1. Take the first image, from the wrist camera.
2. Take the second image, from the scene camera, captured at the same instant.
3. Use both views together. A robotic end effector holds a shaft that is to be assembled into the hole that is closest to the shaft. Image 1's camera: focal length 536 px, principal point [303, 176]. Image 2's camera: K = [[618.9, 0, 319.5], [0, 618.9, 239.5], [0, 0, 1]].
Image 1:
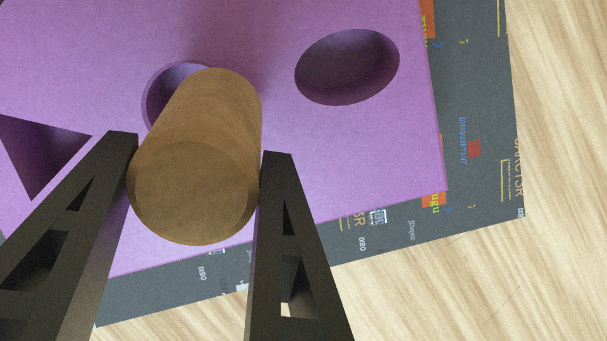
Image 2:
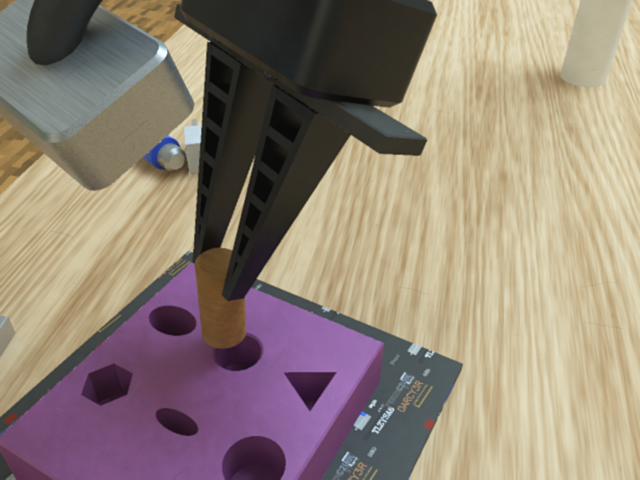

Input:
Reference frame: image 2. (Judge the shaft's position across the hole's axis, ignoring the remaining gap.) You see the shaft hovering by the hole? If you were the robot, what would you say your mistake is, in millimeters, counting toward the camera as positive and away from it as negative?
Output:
-4.5 mm
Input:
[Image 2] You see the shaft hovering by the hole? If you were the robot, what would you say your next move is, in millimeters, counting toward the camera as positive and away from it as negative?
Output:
+4.5 mm
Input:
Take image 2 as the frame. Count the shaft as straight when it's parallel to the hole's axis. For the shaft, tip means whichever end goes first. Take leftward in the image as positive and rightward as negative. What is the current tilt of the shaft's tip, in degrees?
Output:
2°
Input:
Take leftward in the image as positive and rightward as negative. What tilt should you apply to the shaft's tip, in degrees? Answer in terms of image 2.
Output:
-2°
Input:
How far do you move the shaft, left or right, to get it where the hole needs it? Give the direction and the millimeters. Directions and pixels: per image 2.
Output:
5.1 mm right
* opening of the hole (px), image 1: [191, 109]
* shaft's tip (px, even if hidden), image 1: [217, 110]
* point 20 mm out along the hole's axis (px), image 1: [180, 134]
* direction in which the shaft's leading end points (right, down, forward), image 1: [-0.06, -0.39, 0.92]
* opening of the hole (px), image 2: [237, 351]
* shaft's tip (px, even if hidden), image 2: [224, 334]
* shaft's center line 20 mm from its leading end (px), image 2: [221, 301]
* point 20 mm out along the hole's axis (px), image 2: [234, 320]
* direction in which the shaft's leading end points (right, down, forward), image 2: [-0.05, 0.77, 0.63]
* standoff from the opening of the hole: 7.3 mm
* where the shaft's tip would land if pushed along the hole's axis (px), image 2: [225, 345]
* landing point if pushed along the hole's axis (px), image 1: [219, 102]
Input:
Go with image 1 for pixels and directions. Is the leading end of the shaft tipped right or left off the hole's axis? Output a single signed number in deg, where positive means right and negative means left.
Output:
1
